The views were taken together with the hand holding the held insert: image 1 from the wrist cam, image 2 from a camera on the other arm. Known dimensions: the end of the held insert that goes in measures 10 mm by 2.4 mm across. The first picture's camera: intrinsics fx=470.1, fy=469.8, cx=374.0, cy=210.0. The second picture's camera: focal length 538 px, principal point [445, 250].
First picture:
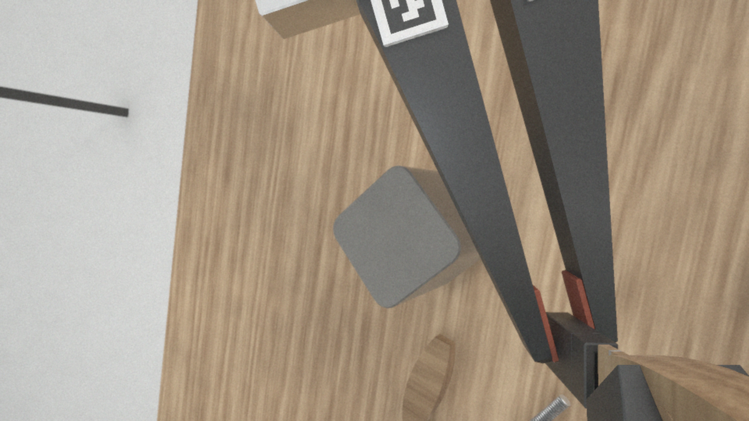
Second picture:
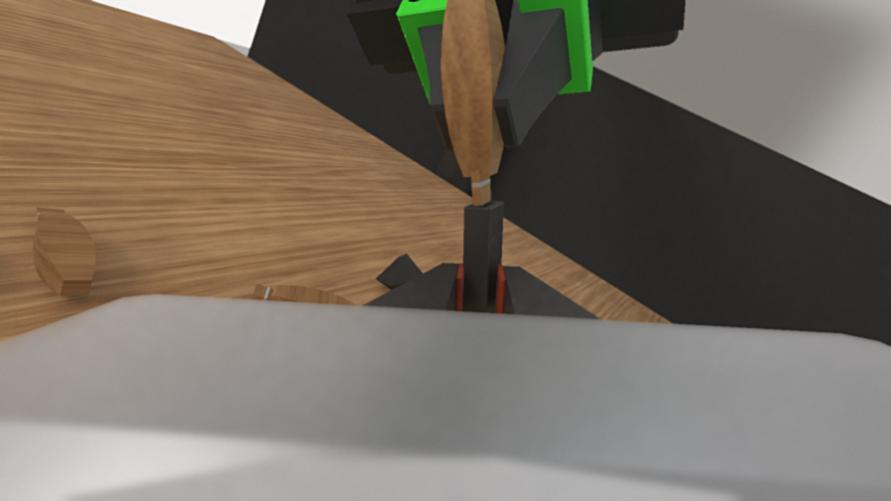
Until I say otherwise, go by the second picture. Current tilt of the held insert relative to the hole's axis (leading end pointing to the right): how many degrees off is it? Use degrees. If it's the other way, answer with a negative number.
+4
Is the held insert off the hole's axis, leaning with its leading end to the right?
yes
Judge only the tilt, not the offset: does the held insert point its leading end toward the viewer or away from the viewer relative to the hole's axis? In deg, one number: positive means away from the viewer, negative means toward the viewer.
0
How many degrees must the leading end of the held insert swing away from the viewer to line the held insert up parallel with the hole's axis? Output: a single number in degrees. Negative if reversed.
0
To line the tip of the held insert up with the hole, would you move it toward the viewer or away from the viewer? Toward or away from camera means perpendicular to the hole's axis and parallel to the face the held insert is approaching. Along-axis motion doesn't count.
away
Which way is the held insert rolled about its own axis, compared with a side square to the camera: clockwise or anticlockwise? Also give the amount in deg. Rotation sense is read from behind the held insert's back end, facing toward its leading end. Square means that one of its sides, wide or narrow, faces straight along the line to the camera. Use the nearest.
clockwise, 17°
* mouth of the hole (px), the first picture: [601, 376]
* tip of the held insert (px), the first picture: [602, 365]
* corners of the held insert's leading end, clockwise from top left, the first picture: [597, 345], [607, 345], [608, 386], [598, 386]
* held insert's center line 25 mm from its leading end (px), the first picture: [671, 408]
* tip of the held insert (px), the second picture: [482, 203]
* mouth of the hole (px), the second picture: [484, 203]
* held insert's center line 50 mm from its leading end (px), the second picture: [472, 12]
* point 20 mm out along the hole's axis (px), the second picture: [486, 132]
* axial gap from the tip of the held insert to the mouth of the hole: 1 mm
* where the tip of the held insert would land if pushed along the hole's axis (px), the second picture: [482, 205]
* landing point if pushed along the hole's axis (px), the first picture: [601, 365]
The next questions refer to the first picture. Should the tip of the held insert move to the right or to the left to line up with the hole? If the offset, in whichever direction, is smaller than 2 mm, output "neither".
neither
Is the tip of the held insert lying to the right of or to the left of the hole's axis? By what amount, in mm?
0 mm
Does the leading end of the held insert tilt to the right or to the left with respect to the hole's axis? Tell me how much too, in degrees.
left, 4°
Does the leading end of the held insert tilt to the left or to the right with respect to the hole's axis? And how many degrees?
left, 4°
